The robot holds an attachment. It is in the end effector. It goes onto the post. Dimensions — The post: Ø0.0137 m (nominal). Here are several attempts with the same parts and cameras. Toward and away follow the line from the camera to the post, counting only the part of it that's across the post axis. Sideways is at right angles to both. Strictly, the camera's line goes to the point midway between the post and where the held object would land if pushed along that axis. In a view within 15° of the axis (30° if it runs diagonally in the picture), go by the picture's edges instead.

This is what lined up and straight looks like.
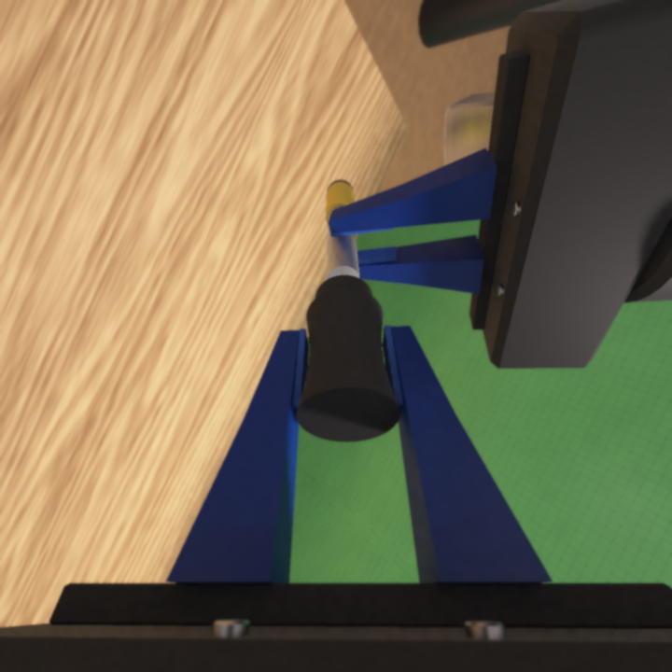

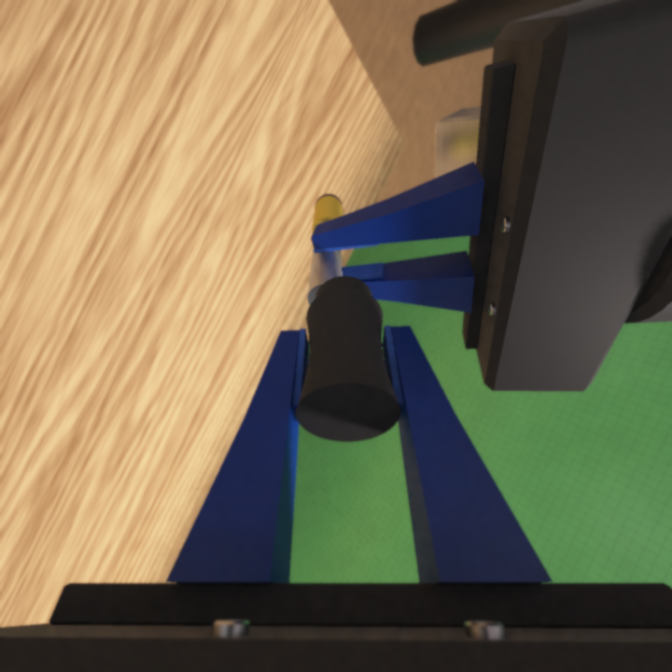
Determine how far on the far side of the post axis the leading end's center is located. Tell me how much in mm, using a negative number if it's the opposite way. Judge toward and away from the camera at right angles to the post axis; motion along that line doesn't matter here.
-0.2
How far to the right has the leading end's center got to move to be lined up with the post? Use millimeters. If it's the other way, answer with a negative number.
-7.3
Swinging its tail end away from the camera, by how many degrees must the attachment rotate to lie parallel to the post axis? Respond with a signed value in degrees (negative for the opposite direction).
0
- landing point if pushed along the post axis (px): (343, 298)
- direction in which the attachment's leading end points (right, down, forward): [0.01, -0.68, 0.73]

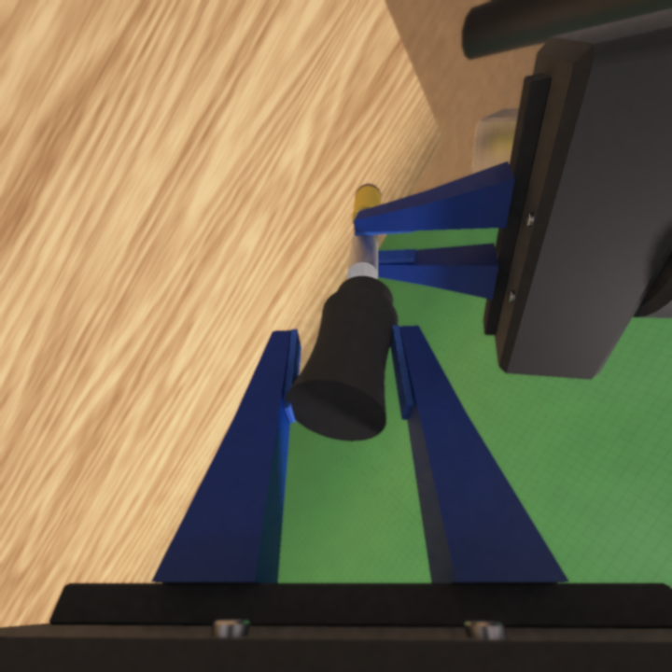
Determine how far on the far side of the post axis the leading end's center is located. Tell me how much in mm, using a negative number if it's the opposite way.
-3.9
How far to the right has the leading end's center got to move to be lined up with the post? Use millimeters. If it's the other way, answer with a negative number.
-1.3
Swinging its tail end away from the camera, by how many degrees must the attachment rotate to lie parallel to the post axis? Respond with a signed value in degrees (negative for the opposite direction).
1
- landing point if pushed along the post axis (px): (366, 268)
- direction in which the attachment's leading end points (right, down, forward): [0.23, -0.67, 0.71]

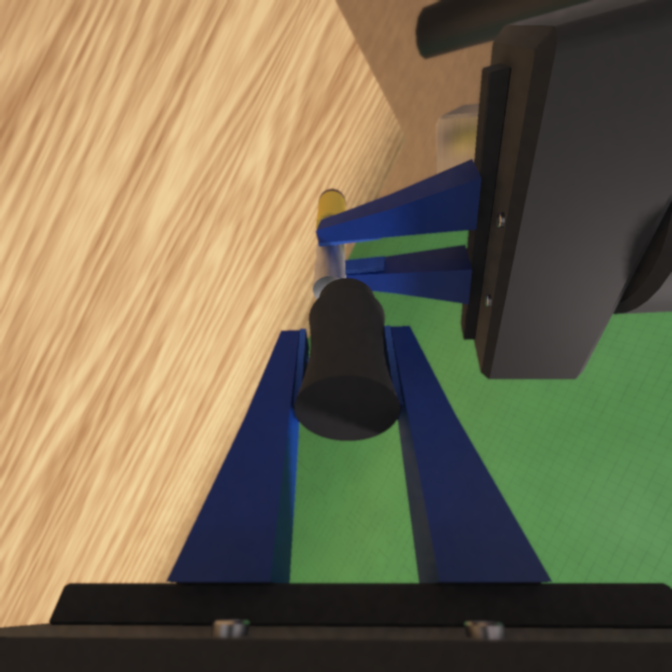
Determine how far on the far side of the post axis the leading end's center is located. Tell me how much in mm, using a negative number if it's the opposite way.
-0.2
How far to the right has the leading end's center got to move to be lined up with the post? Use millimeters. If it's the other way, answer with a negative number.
-6.8
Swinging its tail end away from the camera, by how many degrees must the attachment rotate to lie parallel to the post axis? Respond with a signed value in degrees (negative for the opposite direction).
4
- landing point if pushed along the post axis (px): (346, 289)
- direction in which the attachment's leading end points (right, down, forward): [0.04, -0.64, 0.77]

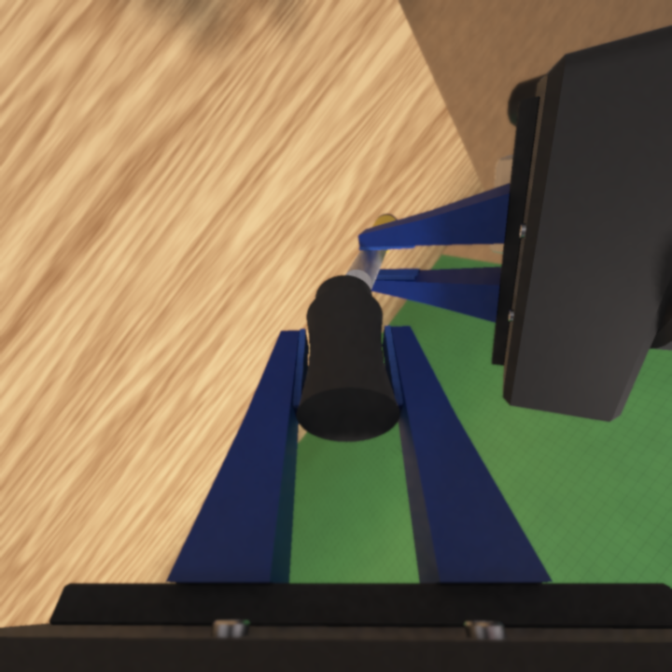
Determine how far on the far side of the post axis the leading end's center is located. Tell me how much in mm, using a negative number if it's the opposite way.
-4.2
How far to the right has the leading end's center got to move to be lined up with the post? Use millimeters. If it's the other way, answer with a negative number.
2.1
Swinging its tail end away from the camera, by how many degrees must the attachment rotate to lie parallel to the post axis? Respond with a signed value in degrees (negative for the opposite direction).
-3
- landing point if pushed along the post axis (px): (357, 274)
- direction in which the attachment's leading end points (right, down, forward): [0.01, -0.71, 0.71]

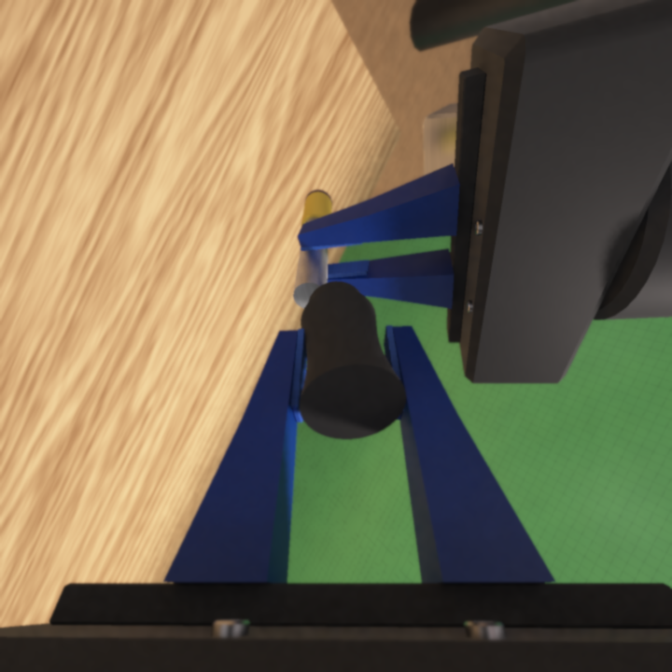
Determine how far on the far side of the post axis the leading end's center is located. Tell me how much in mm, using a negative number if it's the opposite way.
-0.6
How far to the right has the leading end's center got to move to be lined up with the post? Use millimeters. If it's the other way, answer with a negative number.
-10.5
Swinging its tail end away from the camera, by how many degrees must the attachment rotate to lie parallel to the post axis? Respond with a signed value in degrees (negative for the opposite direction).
10
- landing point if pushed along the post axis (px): (335, 296)
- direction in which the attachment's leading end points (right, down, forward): [-0.07, -0.57, 0.82]

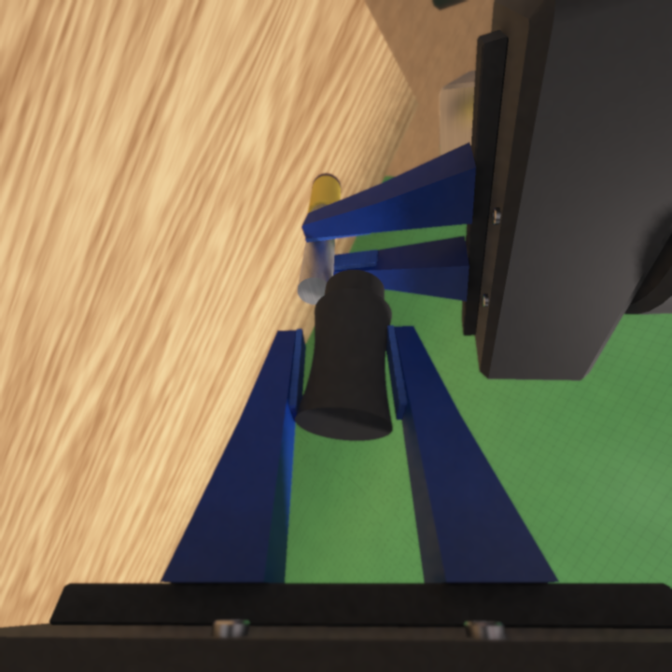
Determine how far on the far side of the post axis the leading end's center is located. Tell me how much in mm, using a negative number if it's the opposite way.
-3.8
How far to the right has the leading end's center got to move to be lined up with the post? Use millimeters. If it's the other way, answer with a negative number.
-15.3
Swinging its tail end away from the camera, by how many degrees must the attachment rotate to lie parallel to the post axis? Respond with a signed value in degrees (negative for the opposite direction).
-7
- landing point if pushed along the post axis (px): (354, 286)
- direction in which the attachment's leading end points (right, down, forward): [0.10, -0.82, 0.56]
